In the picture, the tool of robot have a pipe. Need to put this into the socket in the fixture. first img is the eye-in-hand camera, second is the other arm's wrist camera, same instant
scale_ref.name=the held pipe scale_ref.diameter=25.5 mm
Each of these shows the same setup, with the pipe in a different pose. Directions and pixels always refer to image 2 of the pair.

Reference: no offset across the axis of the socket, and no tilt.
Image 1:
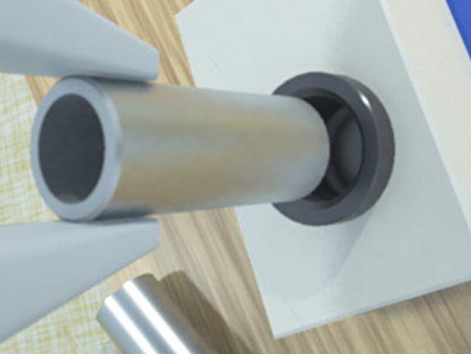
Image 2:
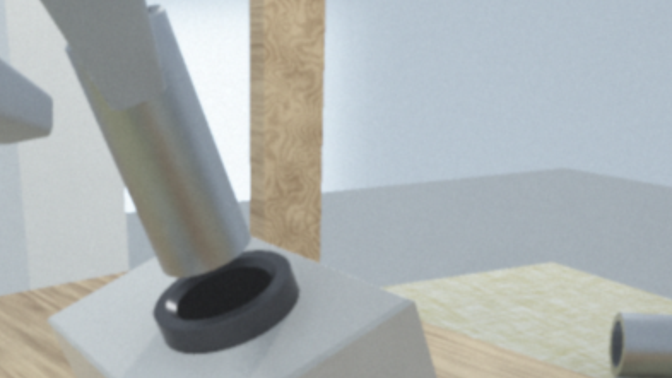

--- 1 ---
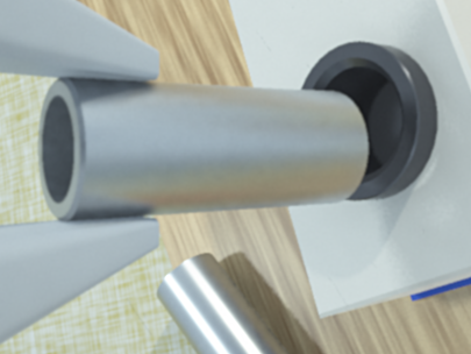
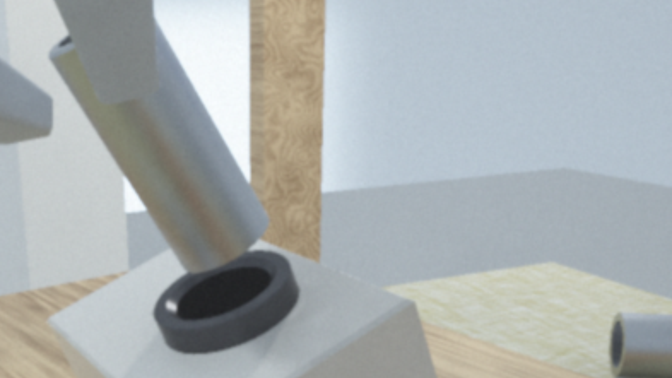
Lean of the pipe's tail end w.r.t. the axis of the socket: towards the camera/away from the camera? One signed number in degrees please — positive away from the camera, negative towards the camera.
0
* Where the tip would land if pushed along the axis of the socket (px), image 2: (244, 289)

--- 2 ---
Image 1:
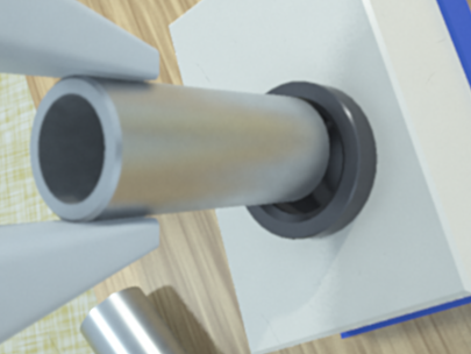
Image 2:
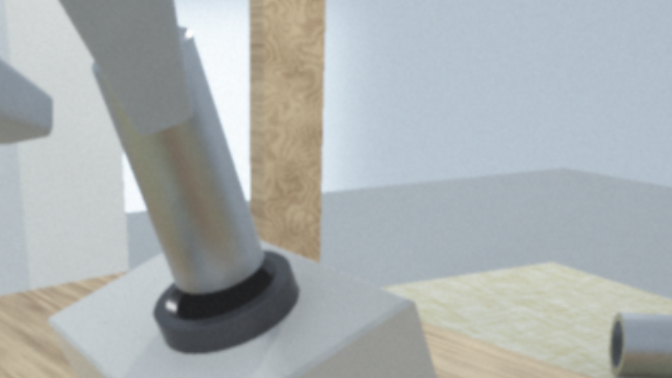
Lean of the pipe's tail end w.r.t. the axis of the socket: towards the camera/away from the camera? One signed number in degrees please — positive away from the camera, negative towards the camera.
-3
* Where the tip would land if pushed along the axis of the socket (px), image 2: (224, 281)

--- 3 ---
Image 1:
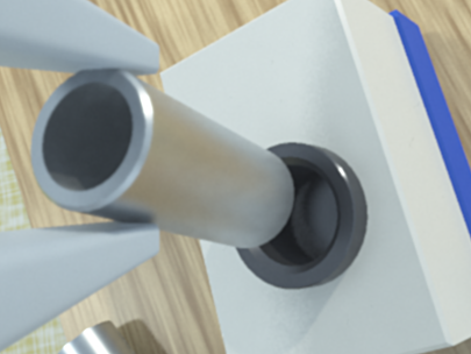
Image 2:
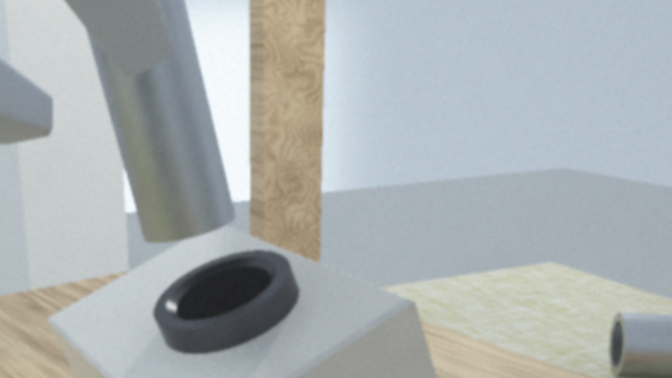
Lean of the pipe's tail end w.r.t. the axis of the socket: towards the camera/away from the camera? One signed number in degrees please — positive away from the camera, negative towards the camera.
8
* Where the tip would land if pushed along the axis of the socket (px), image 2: (213, 283)

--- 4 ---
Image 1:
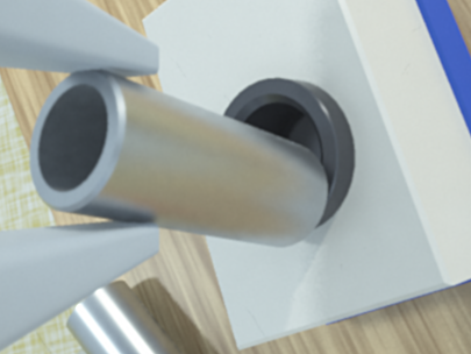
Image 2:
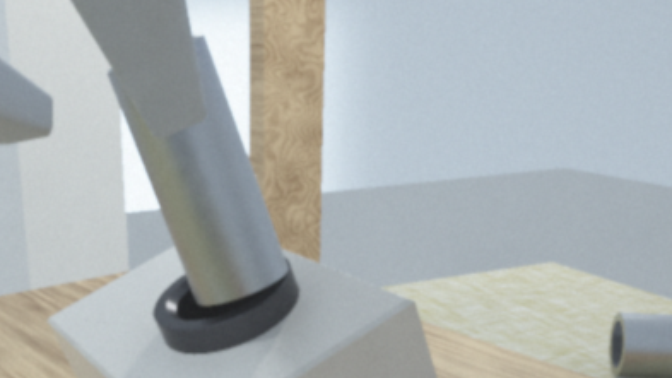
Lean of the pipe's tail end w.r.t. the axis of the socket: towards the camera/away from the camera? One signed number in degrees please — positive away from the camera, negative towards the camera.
12
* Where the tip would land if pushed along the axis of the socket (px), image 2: (245, 293)

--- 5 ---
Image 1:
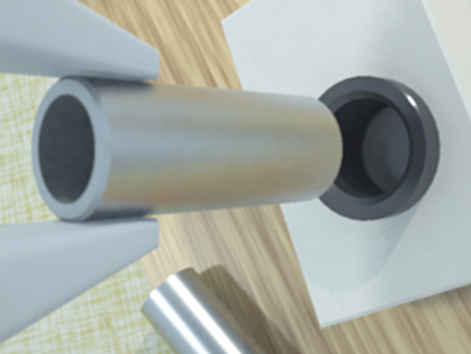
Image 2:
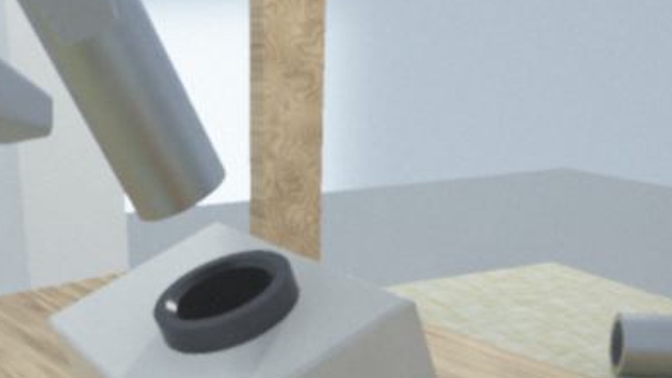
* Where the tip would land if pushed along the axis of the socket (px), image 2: (220, 287)
